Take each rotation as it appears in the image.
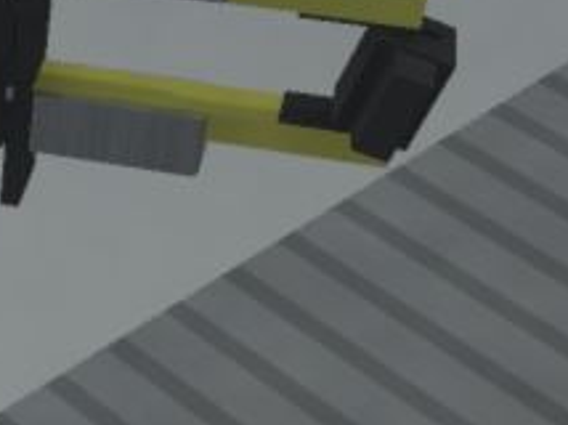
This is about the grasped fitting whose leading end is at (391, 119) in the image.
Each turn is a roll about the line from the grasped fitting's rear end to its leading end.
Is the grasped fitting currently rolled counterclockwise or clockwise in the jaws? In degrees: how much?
16° clockwise

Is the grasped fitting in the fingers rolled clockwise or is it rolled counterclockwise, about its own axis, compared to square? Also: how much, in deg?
16° clockwise
